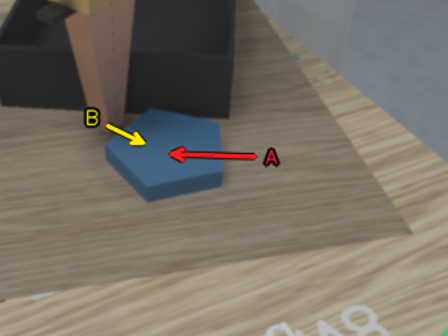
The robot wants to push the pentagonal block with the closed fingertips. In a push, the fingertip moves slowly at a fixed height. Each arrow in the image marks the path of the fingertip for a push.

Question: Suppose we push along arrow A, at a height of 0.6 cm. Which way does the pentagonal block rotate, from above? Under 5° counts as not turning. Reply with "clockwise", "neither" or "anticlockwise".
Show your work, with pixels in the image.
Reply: The push goes from (253, 156) to (172, 154).
In the image, it goes mostly left.
The center of mass is at (168, 152).
The push's line passes through the center of mass.
Pushing left, through the center of mass, slides it with almost no turn.
Answer: neither
